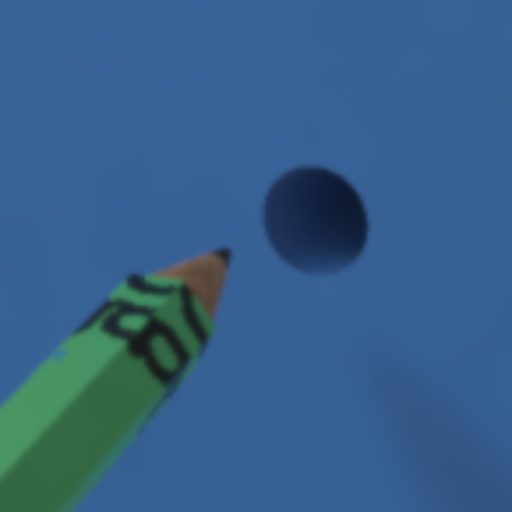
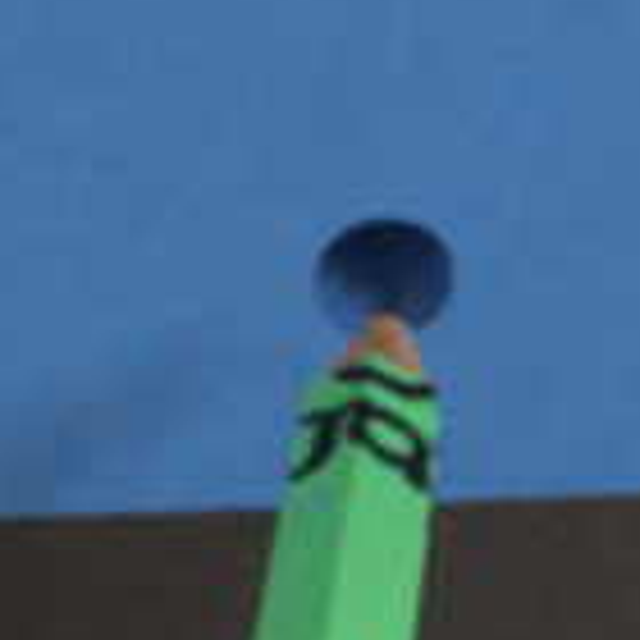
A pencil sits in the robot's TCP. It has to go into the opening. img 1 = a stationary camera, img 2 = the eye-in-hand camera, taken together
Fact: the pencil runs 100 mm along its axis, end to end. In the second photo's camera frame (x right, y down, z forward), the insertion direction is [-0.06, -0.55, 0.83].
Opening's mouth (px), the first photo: [314, 221]
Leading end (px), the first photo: [226, 252]
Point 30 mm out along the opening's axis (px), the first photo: [183, 308]
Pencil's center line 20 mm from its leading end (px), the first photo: [135, 352]
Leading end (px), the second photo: [390, 307]
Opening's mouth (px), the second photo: [383, 279]
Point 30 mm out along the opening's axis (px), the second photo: [424, 506]
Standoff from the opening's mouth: 11.2 mm
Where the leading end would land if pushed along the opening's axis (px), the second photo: [377, 231]
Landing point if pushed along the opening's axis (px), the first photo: [273, 222]

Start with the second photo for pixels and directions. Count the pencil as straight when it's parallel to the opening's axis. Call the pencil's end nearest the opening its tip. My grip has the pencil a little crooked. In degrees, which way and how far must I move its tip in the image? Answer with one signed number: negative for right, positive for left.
11°

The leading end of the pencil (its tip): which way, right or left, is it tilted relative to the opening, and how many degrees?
Right, 11°

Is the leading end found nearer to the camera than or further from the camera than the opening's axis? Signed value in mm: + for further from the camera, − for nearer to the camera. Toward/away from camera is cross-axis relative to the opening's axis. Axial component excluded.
-4.6

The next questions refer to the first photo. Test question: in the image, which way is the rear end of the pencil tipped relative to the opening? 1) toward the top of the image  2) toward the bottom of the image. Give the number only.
2

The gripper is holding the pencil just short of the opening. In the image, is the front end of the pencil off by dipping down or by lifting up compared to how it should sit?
up
